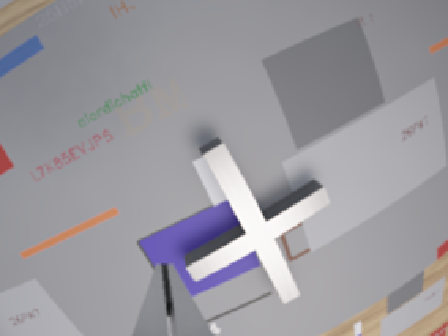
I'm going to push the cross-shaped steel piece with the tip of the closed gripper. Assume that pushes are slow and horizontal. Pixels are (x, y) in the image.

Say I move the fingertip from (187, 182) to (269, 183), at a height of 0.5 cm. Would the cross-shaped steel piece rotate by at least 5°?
Yes.
